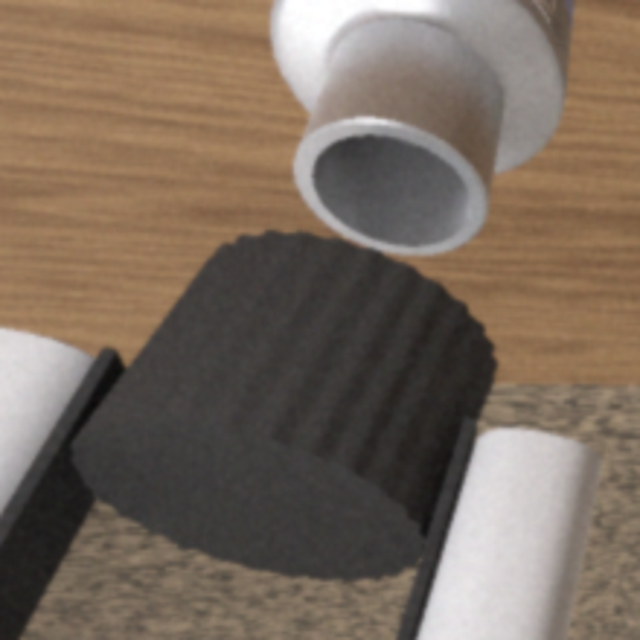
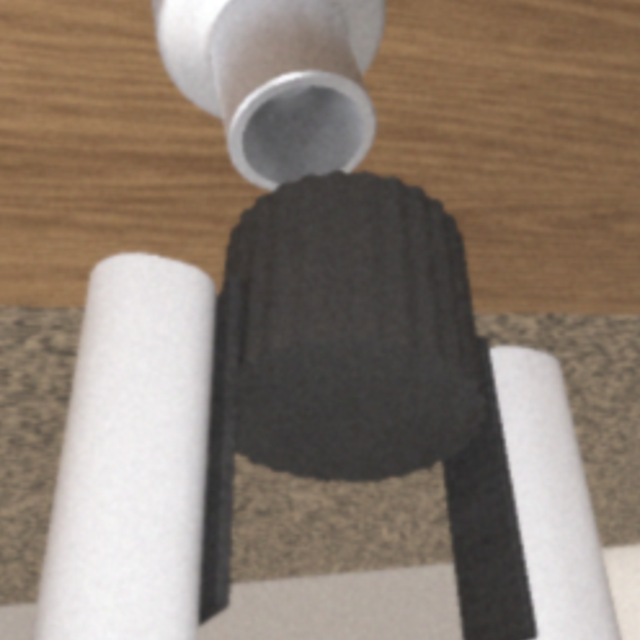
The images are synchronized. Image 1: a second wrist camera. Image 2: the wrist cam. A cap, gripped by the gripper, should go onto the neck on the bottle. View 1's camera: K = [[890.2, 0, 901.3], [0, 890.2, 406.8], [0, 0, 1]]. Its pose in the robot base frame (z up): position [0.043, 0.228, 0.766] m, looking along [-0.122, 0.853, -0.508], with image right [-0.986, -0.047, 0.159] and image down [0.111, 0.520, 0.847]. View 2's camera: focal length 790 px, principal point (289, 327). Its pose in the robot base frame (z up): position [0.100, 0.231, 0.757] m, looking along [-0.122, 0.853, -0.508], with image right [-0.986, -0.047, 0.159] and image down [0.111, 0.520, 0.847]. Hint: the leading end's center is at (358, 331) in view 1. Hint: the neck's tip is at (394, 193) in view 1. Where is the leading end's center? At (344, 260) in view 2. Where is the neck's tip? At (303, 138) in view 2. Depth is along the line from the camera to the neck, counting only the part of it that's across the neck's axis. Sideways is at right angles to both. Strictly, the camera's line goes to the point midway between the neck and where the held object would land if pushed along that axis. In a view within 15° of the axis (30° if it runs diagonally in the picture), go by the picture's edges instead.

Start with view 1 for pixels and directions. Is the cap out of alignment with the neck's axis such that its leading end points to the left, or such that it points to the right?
right
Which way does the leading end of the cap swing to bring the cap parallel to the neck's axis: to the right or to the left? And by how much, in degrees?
left, 10°
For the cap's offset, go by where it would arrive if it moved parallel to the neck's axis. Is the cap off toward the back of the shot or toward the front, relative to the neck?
Toward the front
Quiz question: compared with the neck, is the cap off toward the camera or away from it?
Toward it
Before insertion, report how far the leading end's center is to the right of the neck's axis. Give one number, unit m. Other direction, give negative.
0.0000
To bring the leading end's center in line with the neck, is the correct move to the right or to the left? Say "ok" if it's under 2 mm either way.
ok
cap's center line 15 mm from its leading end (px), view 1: (286, 463)
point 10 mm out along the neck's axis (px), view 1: (377, 256)
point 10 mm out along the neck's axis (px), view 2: (318, 194)
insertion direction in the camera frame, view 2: [-0.17, -0.79, 0.59]
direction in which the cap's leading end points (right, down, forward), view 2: [0.03, -0.79, 0.61]
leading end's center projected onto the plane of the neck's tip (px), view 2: (307, 133)
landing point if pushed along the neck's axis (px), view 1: (396, 187)
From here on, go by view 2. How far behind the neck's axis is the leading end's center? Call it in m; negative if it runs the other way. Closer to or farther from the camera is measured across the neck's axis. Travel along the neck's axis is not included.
-0.0006
